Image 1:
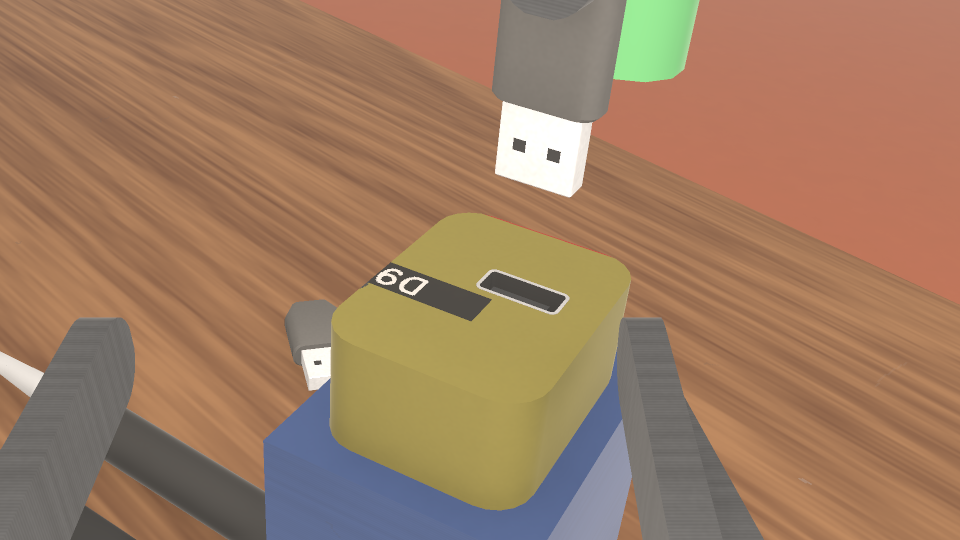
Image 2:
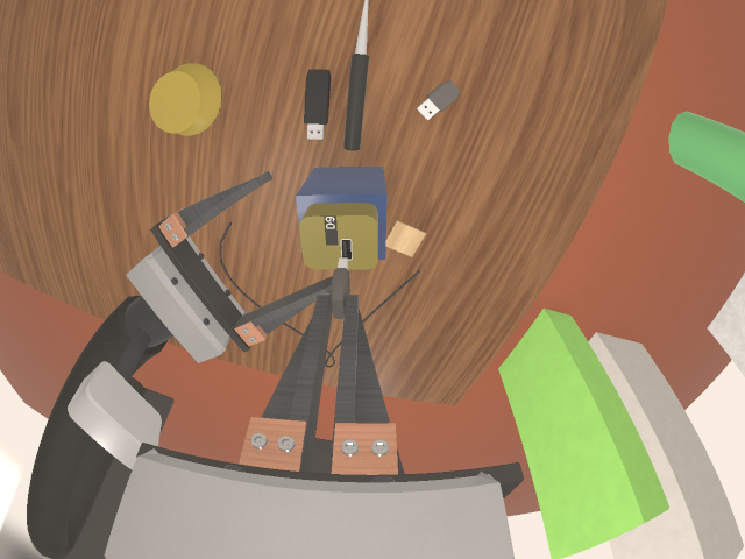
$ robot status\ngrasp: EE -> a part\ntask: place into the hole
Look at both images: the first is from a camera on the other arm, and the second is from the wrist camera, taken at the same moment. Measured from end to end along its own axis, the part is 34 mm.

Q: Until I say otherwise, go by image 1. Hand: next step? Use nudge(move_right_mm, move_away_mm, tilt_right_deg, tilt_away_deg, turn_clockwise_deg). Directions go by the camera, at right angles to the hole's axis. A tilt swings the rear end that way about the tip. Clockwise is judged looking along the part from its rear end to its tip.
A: nudge(0.0, 0.0, 0, 0, 0)
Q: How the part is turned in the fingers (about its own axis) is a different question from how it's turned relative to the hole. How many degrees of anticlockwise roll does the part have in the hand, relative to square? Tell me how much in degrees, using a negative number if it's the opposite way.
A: 0
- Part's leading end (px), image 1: [538, 180]
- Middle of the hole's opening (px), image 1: [522, 291]
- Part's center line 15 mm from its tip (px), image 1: [551, 82]
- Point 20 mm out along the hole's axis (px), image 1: [538, 176]
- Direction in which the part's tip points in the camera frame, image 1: [-0.09, 0.84, 0.54]
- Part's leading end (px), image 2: [343, 267]
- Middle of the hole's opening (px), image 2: [346, 249]
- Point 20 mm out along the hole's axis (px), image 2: [343, 268]
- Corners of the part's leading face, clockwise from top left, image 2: [338, 257], [347, 257], [348, 277], [340, 277]
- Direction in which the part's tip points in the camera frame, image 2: [0.00, -0.56, 0.83]
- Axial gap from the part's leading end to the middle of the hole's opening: 19 mm
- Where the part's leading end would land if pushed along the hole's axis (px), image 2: [346, 249]
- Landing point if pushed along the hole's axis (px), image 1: [522, 291]
